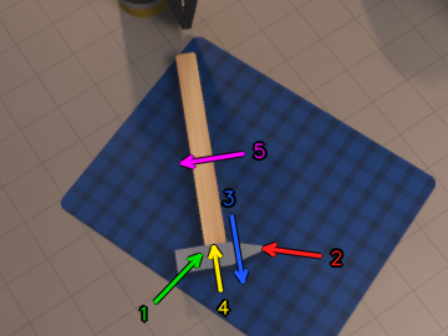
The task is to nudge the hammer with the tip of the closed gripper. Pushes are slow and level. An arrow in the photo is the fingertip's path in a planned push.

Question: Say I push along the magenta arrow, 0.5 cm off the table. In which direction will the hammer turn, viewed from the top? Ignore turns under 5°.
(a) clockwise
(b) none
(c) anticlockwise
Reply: c

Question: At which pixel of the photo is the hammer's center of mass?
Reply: (212, 243)
